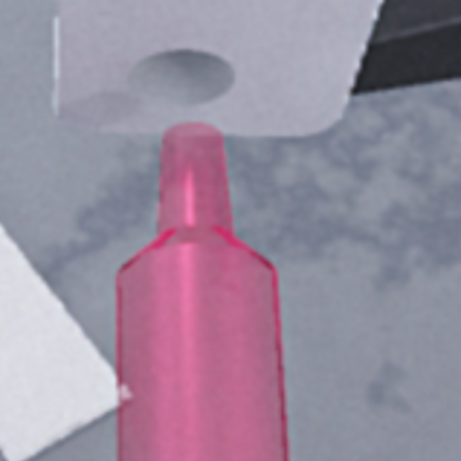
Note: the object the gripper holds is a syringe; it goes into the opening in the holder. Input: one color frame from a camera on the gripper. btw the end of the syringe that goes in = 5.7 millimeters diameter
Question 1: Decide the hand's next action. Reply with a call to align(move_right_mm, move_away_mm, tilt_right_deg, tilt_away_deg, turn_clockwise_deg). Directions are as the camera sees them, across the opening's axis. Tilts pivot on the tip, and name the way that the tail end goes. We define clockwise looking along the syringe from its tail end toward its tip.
align(-0.7, 0.3, 0, 0, 0)
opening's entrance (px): [181, 79]
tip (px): [192, 137]
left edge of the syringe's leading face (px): [162, 137]
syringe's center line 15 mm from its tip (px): [197, 318]
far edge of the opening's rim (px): [182, 106]
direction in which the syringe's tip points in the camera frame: [0.03, -0.86, 0.51]
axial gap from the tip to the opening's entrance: 0.5 cm
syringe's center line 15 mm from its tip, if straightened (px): [197, 318]
